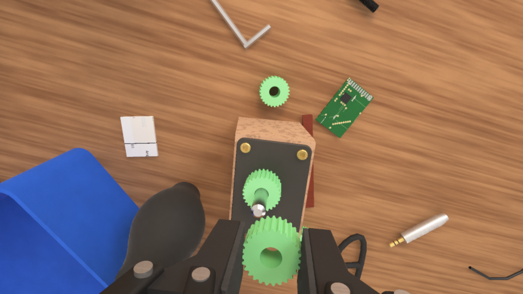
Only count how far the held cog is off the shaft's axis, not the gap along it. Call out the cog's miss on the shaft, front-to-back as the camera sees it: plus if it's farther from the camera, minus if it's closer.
-2.8 mm
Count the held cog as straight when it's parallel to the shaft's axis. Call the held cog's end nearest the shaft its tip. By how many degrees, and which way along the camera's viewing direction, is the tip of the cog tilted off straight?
8° away from the camera
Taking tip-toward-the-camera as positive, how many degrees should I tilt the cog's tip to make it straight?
8 degrees
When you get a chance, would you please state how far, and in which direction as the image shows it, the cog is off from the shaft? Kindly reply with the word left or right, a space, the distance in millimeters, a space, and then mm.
right 8.4 mm
